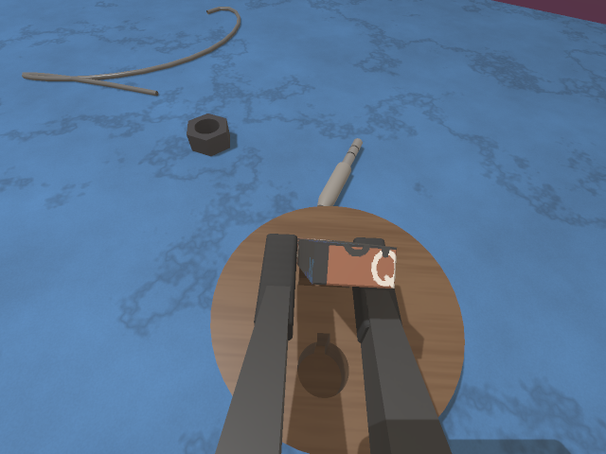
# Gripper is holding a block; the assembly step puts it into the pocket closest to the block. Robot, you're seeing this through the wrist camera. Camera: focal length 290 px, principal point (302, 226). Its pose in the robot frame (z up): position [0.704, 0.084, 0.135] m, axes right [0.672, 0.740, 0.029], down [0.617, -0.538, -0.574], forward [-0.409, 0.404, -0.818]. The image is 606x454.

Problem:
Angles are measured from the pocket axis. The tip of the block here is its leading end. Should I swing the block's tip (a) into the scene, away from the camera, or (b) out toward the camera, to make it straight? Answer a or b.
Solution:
b
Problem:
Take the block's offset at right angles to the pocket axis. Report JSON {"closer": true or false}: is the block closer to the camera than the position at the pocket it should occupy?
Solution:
{"closer": false}
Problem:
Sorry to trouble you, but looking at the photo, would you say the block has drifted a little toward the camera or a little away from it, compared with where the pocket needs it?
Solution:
away
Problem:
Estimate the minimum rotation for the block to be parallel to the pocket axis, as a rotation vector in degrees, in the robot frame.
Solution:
[-19, -28, 0]
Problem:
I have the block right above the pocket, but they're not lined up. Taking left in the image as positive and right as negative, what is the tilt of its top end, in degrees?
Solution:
-10°
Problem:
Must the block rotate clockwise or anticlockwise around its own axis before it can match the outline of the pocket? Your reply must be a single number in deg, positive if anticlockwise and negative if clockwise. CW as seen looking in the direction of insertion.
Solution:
-1
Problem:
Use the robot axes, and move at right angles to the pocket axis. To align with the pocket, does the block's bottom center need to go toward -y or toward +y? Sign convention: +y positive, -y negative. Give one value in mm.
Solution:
-0.1
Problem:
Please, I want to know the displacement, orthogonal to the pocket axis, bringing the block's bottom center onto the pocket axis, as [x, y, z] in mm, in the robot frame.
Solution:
[7.1, -0.1, 0.0]
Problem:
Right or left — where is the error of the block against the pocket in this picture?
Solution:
Left
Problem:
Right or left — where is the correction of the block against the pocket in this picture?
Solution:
Right
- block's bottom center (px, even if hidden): (314, 249)
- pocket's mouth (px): (323, 272)
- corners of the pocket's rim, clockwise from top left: (299, 258), (348, 261), (349, 287), (298, 285)
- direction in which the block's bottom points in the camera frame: [-0.10, 0.02, 0.99]
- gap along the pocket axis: 10.8 mm
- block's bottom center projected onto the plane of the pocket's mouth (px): (312, 261)
